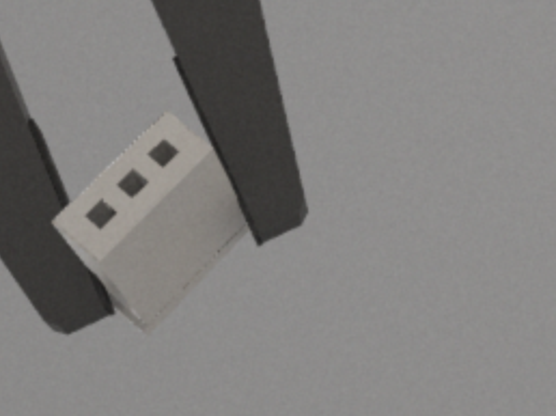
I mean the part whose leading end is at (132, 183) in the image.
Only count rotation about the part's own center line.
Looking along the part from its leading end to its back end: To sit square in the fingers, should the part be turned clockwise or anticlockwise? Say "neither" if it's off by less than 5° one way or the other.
clockwise
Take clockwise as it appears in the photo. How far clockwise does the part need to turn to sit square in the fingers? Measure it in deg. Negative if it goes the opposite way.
+23
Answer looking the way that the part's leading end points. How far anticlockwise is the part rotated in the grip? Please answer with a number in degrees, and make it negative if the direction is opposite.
-23
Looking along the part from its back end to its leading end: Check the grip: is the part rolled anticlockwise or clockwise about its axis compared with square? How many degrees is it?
23° clockwise
